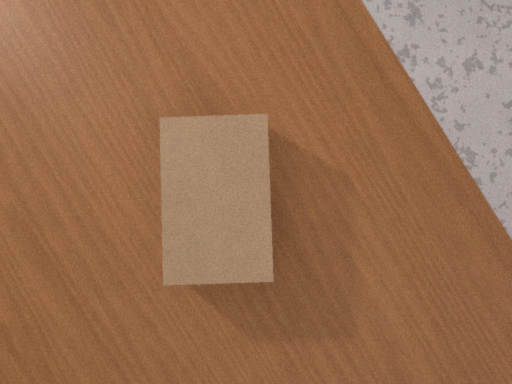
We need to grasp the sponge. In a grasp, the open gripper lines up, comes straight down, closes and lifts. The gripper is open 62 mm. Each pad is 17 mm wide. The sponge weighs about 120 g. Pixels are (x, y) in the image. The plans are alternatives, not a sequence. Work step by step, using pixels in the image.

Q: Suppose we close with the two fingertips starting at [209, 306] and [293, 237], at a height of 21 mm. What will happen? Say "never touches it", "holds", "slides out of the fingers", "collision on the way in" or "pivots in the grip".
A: Way in: clear.
The fingers overlap it by 5 mm from their tips.
They meet a corner or a slope.
That's too steep for friction to hold.
Answer: slides out of the fingers

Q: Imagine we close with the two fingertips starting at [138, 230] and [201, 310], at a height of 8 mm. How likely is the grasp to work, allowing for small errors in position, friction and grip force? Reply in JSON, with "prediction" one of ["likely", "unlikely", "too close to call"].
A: Way in: clear.
The fingers overlap it by 18 mm from their tips.
They only catch its edge, so the first finger pushes it aside.
Answer: {"prediction": "unlikely"}
